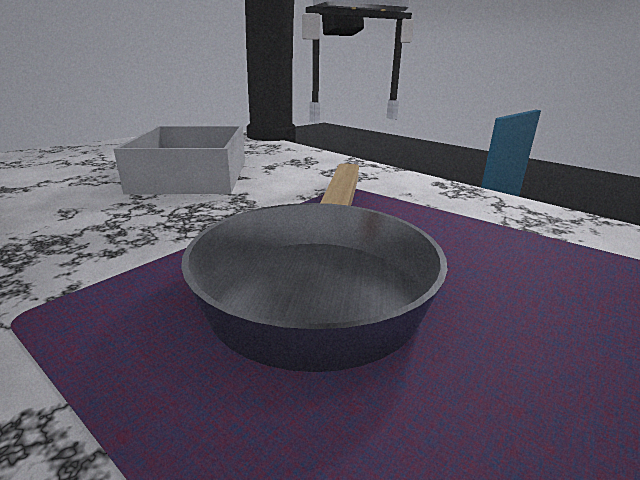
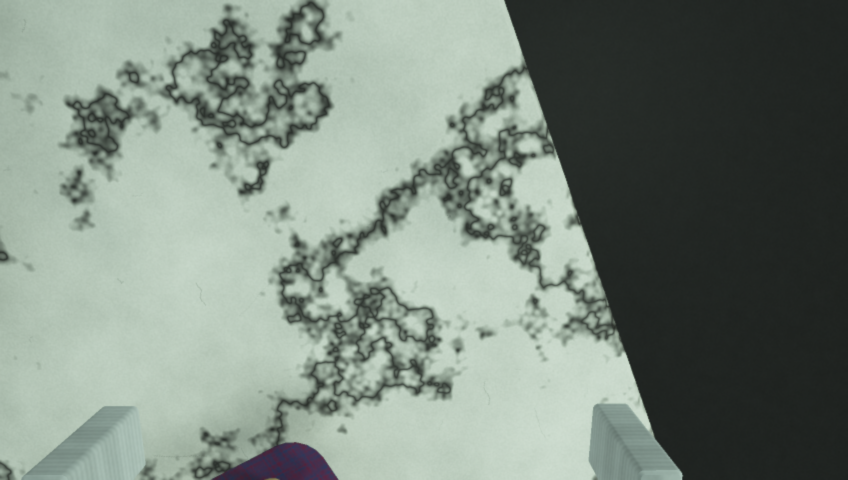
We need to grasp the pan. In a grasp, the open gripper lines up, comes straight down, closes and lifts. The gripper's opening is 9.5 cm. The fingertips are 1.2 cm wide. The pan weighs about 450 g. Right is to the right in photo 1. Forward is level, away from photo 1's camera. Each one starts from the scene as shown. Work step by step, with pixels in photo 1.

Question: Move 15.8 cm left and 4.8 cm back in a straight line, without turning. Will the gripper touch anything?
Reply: Path of the gripper's tip: [354, 120] to [211, 124]
Height above the table: 6.5 cm to 6.5 cm
Nothing is in the way.
Answer: No

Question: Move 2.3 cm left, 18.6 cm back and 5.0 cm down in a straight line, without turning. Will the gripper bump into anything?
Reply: Path of the gripper's tip: [354, 120] to [342, 218]
Height above the table: 6.5 cm to 1.5 cm
After 18.5 cm, a finger hits the pan at [282, 205].
Answer: Yes.

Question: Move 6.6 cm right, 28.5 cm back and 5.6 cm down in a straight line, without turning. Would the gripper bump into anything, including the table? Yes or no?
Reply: Path of the gripper's tip: [354, 120] to [503, 294]
Height above the table: 6.5 cm to 1.0 cm
After 19.0 cm, a finger hits the pan at [367, 208].
Answer: Yes
